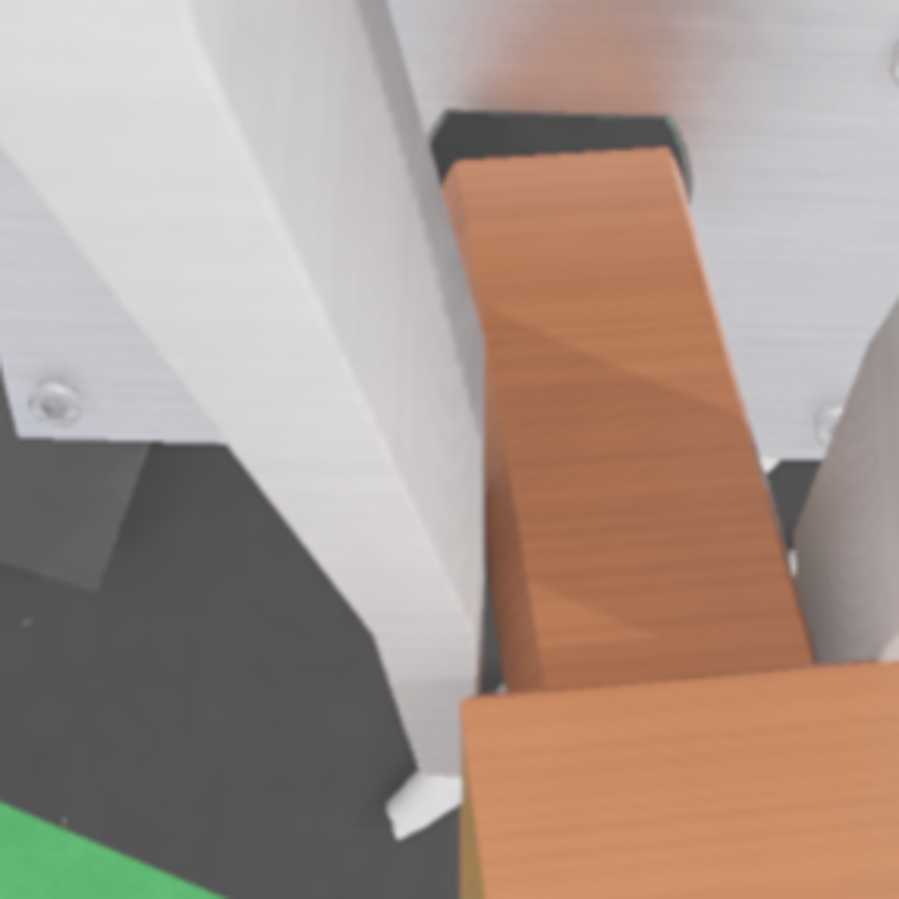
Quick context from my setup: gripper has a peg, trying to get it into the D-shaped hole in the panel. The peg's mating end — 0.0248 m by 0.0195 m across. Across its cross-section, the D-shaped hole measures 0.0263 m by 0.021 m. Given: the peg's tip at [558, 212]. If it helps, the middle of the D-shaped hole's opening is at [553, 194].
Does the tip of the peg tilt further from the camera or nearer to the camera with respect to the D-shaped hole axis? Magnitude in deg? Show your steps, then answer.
Tip at [558, 212]
50 mm back along its center line: [644, 611]
If it were straight, that would be at [563, 548]
The difference has a component of 73.2 px further from the camera
At about 9.2 px/mm, that's 73.2 / 9.2 = 8.0 mm
Its tail end leans asin(8.0 / 50) = 9° that way, so its tip points nearer to the camera
Final answer: nearer, 9°

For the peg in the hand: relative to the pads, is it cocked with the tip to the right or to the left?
left

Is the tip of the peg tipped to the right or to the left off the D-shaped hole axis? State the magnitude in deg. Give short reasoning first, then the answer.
Tip at [558, 212]
50 mm back along its center line: [644, 611]
If it were straight, that would be at [563, 548]
The difference has a component of 82.8 px to the right
At about 12.48 px/mm, that's 82.8 / 12.48 = 6.6 mm
Its tail end leans asin(6.6 / 50) = 8° that way, so its tip points to the left
Final answer: left, 8°

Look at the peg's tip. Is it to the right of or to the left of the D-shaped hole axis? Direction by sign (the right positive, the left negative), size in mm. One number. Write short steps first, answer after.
Tip at [558, 212], D-shaped hole at [553, 194]
Gap along the axis ≈ 3.3 mm
Pushed straight in, it lands at [557, 194]
Its miss has a component of 4.4 px to the right
Scale that way ≈ 9.95 px/mm
Offset = 4.4 / 9.95 = 0.4 mm
Final answer: 0.4

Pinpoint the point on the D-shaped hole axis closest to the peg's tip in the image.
[553, 211]
